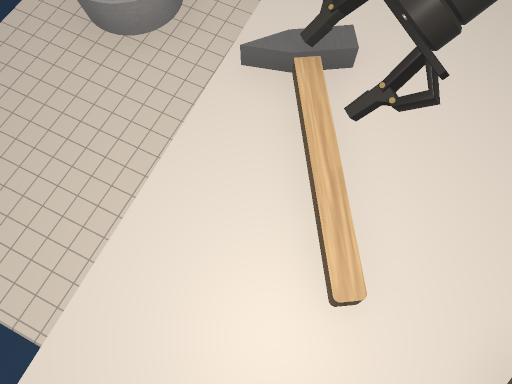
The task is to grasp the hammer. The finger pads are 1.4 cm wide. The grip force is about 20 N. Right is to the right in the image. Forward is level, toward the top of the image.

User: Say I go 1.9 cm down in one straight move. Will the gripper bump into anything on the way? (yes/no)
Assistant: yes
